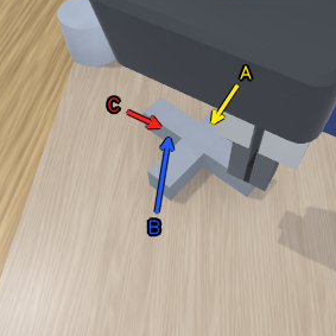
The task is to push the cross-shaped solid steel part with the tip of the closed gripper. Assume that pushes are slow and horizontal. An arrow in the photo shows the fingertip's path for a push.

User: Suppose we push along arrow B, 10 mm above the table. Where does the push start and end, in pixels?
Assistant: From (156, 211) to (168, 139)

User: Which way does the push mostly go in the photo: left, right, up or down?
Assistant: up

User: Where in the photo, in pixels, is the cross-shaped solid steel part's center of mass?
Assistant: (201, 144)

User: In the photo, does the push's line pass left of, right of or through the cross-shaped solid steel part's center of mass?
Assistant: Left of it

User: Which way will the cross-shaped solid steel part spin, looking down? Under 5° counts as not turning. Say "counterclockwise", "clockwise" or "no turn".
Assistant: clockwise
